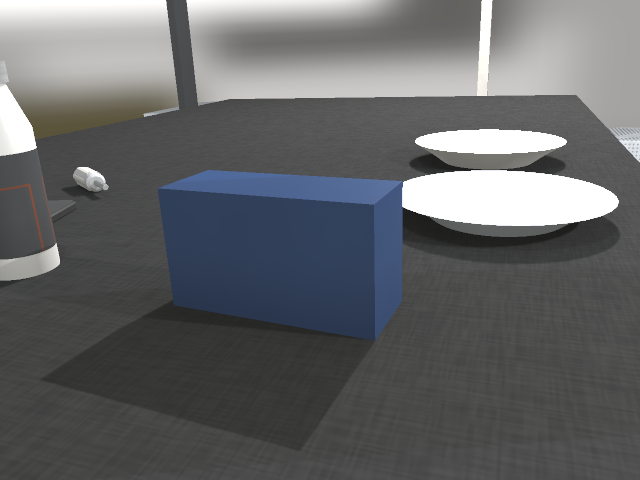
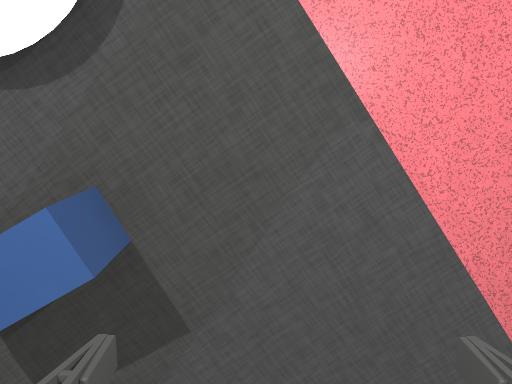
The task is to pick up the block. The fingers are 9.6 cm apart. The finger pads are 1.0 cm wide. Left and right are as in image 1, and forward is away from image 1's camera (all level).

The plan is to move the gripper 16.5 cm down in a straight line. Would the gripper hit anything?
No
